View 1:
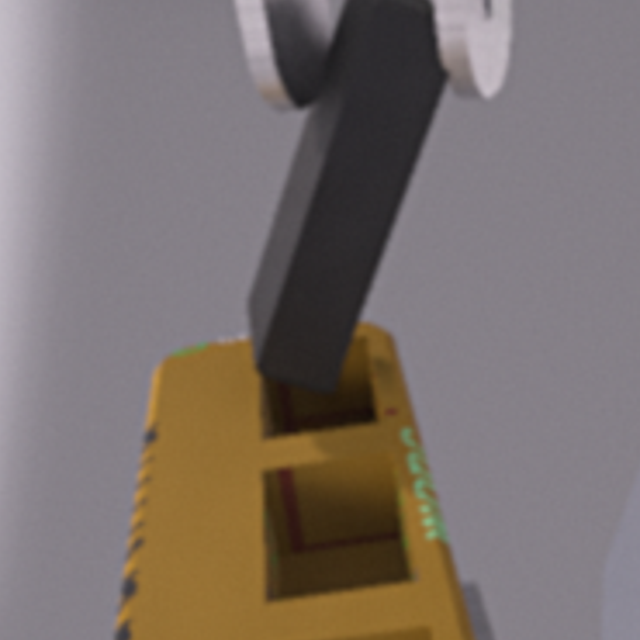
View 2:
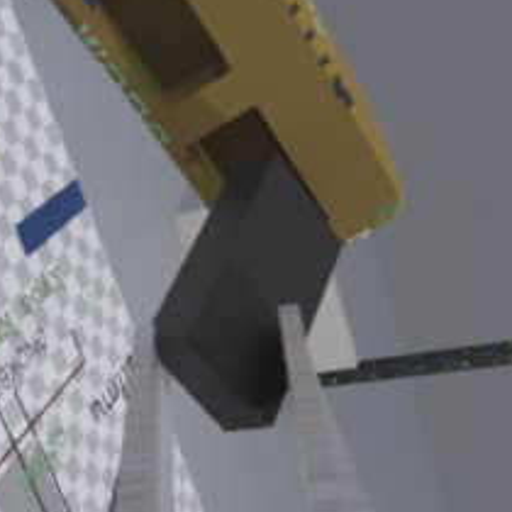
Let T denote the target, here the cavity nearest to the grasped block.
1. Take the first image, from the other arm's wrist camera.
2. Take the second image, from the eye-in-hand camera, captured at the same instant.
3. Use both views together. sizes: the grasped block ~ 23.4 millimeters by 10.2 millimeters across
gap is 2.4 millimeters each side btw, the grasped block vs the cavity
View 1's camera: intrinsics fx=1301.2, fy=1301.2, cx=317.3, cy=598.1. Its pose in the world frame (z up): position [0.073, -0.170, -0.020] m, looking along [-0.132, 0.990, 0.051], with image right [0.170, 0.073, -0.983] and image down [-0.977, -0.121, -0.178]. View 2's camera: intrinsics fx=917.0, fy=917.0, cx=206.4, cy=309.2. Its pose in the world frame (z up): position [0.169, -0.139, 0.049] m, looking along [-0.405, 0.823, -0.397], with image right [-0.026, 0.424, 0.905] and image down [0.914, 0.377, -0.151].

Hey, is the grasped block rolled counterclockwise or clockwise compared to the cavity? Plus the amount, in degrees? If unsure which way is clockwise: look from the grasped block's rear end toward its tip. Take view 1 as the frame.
Counterclockwise, 2°
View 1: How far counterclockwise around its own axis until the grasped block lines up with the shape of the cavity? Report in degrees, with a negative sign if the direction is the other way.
-2
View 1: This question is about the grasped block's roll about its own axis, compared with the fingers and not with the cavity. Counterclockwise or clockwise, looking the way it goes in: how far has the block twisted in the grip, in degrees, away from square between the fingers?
counterclockwise, 29 degrees
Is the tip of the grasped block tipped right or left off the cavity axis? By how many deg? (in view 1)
Left, 27°
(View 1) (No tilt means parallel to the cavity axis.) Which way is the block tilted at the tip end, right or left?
Left
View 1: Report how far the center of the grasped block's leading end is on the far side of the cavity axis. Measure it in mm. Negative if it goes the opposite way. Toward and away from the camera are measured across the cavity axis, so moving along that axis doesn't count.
4.9
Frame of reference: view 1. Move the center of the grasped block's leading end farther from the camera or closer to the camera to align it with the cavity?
Closer
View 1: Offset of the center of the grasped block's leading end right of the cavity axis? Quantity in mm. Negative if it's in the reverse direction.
-3.4
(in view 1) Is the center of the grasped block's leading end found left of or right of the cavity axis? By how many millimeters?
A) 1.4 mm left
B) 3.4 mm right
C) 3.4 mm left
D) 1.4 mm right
C
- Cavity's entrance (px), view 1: (317, 384)
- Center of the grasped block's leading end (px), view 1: (285, 351)
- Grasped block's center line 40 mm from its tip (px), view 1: (393, 37)
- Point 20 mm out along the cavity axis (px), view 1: (294, 230)
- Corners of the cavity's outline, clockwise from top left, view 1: (258, 351), (366, 335), (386, 422), (260, 440)
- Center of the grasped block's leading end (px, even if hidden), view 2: (290, 202)
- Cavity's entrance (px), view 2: (259, 185)
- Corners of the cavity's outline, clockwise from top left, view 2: (184, 147), (255, 104), (330, 220), (263, 257)
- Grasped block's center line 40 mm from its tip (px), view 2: (216, 367)
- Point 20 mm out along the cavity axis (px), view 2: (268, 240)
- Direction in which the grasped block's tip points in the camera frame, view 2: [0.35, -0.73, 0.59]
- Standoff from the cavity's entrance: 3.1 mm
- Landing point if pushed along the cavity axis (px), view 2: (288, 194)
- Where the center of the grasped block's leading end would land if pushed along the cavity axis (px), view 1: (289, 373)
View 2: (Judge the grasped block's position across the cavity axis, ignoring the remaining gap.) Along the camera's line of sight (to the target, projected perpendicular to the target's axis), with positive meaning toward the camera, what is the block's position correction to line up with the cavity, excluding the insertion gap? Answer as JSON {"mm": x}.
{"mm": 3.2}
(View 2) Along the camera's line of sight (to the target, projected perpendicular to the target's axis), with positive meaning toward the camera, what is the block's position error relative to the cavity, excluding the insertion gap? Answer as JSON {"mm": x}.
{"mm": -3.2}
